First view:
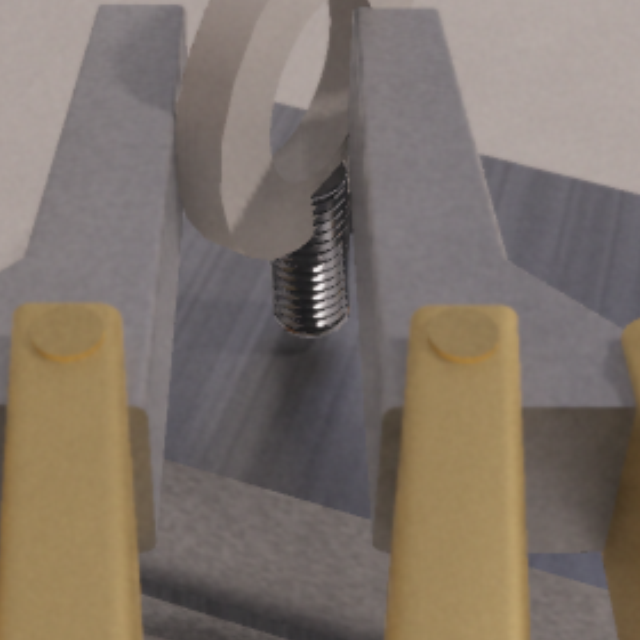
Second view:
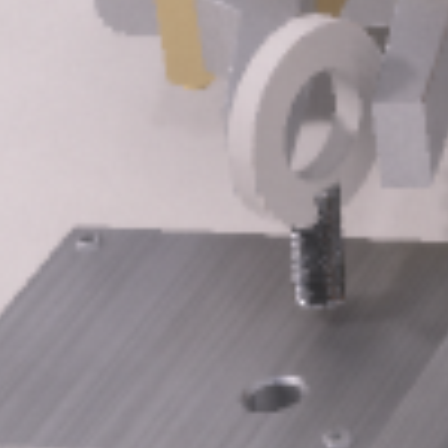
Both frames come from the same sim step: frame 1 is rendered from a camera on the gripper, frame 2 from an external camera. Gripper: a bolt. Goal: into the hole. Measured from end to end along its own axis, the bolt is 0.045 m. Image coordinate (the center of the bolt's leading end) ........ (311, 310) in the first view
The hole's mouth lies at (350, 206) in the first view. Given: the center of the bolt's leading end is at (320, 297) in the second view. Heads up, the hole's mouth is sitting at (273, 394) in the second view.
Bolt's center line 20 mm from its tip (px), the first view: (305, 161)
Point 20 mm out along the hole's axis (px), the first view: (374, 57)
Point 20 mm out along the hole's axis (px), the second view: (244, 280)
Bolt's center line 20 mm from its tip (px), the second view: (313, 178)
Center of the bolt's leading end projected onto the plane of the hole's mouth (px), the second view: (323, 313)
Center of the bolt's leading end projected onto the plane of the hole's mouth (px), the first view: (308, 331)

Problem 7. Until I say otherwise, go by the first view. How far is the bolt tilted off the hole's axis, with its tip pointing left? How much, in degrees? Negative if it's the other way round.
-7

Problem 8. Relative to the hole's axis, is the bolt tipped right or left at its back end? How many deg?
7 degrees left

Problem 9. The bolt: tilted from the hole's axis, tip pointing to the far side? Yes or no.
Yes

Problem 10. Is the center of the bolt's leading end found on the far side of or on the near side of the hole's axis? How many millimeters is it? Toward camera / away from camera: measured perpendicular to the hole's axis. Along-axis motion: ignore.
21.8 mm to the near side

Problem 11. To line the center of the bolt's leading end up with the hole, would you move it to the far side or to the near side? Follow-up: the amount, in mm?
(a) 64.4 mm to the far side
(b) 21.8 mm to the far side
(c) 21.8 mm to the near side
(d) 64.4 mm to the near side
b

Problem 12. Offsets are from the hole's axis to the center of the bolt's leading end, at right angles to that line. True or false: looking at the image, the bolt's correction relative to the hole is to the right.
True

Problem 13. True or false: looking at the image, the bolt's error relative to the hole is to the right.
False

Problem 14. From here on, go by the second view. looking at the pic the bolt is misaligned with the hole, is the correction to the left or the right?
to the left
